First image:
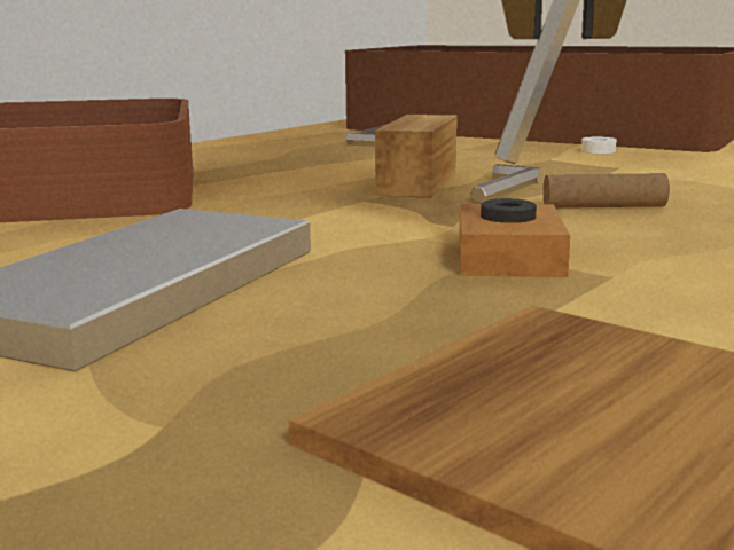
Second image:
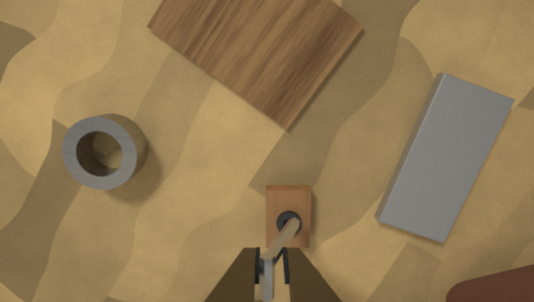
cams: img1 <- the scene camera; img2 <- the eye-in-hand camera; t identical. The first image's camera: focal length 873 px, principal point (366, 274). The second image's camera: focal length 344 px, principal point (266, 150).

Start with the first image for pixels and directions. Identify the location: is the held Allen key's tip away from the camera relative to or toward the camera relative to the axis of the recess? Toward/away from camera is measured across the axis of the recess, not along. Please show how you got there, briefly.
The first image: tip at (505, 160), recess at (508, 203)
The second image: tip at (294, 222), recess at (289, 224)
Let g be the gap along the axis, d the offset away from the first image's camera, and s the offset to the right in the first image
s ≈ -1.3 mm
In the first image it looks 10.8 mm out along the axis: 0.98 g + 0.2 d = 10.8
In the second image it looks -0.8 mm out along the axis: 0.41 g + 0.89 d - 0.2 s = -0.8
Solving: g = 12.4 mm, d = -6.9 mm
=> toward
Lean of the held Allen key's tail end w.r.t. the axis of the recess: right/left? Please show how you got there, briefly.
Tip at (505, 160)
30 mm back along its center line: (550, 42)
If it were straight, that would be at (509, 35)
The difference has a component of 41.2 px right
At about 4.23 px/mm, that's 41.2 / 4.23 = 9.7 mm
Its tail end leans asin(9.7 / 30) = 19° that way, so its tip points left
=> right
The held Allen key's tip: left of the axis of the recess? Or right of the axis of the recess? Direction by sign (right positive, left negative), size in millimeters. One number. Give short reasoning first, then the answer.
Tip at (505, 160), recess at (508, 203)
Gap along the axis ≈ 12.5 mm
Pushed straight in, it lands at (503, 209)
Its miss has a component of 5.1 px left
Scale that way ≈ 3.92 px/mm
Offset = 5.1 / 3.92 = 1.3 mm
=> -1.3
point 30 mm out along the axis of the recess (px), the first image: (512, 86)
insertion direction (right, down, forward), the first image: [0.01, 0.96, 0.28]
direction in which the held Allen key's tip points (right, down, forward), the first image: [-0.31, 0.90, 0.31]
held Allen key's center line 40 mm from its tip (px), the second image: (270, 258)
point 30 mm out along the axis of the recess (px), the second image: (293, 250)
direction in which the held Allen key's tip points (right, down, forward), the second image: [0.32, -0.18, 0.93]
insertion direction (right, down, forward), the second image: [0.00, -0.20, 0.98]
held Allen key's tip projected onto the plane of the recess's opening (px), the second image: (292, 213)
